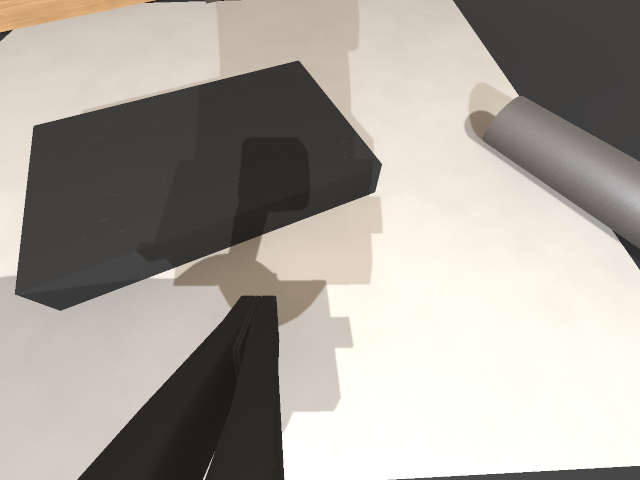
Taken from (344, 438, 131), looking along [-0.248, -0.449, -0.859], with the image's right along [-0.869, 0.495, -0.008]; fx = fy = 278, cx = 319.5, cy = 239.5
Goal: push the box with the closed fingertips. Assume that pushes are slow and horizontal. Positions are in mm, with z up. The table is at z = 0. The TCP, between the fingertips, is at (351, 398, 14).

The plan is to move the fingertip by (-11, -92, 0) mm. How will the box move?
It slides along with almost no turn.

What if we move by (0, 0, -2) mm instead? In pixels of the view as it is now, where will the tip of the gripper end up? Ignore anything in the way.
(261, 321)

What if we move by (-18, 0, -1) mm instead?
(298, 299)
